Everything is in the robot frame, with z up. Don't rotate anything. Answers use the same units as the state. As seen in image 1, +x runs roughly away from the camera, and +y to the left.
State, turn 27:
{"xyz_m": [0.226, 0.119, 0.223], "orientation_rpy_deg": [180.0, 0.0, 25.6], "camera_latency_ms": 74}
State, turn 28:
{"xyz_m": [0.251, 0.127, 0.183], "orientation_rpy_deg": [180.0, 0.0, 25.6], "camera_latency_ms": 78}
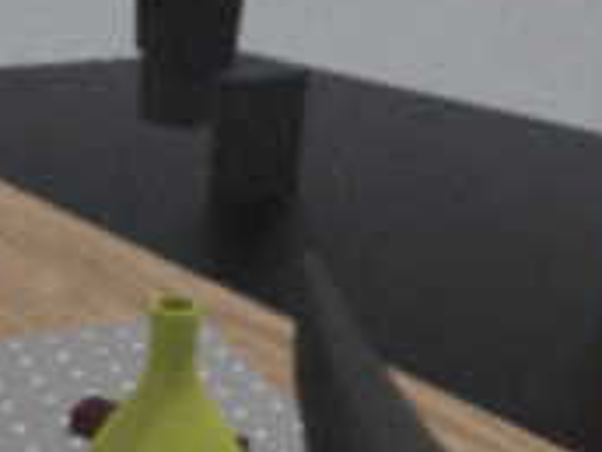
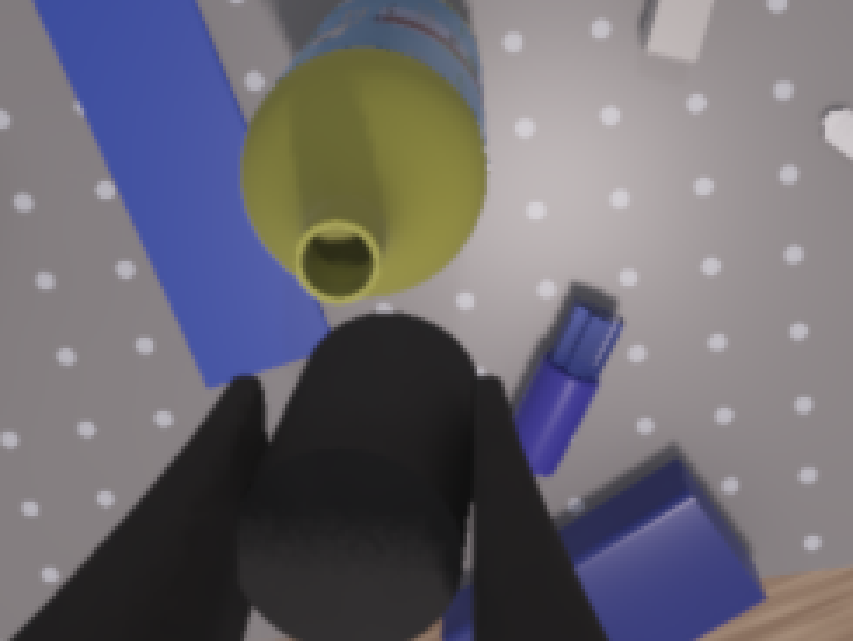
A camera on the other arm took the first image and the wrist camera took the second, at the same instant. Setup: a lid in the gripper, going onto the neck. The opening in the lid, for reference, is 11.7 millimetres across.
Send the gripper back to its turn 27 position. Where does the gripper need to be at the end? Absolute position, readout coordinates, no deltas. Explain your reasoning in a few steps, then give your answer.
Now at [0.251, 0.127, 0.183]
Move by [-0.025, -0.008, 0.040]
x: 0.251 - 0.025 = 0.226
y: 0.127 - 0.008 = 0.119
z: 0.183 + 0.040 = 0.223
So: [0.226, 0.119, 0.223]
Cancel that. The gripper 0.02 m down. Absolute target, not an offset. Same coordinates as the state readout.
[0.251, 0.127, 0.163]
